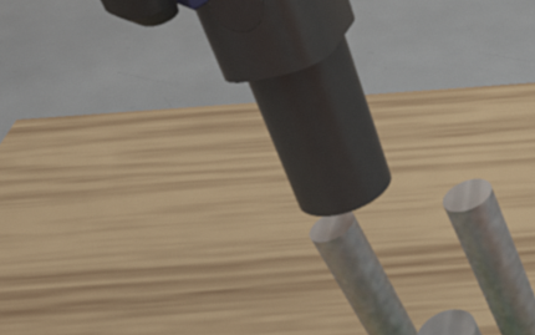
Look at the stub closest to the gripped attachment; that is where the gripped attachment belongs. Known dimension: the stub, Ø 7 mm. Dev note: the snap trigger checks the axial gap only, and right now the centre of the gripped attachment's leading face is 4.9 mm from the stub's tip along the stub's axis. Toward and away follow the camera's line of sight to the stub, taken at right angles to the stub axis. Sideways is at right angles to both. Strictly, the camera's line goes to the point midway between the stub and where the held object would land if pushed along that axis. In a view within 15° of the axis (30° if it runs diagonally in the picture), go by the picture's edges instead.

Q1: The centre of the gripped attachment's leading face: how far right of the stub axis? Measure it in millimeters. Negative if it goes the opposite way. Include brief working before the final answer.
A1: Leading end at [345, 191], stub at [331, 225]
Gap along the axis ≈ 4.9 mm
Pushed straight on, it lands at [360, 218]
Its miss has a component of 28.3 px right
Scale that way ≈ 7.13 px/mm
Offset = 28.3 / 7.13 = 4.0 mm
Final answer: 4.0
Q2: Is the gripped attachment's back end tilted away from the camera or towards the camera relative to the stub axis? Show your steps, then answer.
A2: If it were straight, the gripped attachment would be seen about 61° from end-on
It's seen about 65° from end-on
Its back end leans 65 - 61 = 4° away from the camera, so its leading end points towards the camera
Final answer: away
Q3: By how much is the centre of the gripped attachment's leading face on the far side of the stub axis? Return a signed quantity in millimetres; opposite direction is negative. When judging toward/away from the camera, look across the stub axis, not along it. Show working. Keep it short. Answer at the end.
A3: Leading end at [345, 191], stub at [331, 225]
Gap along the axis ≈ 4.9 mm
Pushed straight on, it lands at [360, 218]
Its miss has a component of 7.3 px towards the camera
Scale that way ≈ 3.65 px/mm
Offset = 7.3 / 3.65 = 2.0 mm
Final answer: -2.0
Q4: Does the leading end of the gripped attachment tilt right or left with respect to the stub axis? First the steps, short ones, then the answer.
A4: Leading end at [345, 191]
20 mm back along its center line: [294, 52]
If it were straight, that would be at [277, 63]
The difference has a component of 20.7 px right
At about 8.18 px/mm, that's 20.7 / 8.18 = 2.5 mm
Its back end leans asin(2.5 / 20) = 7° that way, so its leading end points left
Final answer: left
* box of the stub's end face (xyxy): [309, 209, 354, 242]
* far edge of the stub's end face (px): [326, 214]
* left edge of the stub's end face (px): [310, 237]
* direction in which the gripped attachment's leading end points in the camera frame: [0.24, 0.81, 0.54]
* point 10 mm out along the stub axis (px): [299, 169]
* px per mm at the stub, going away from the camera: 3.6
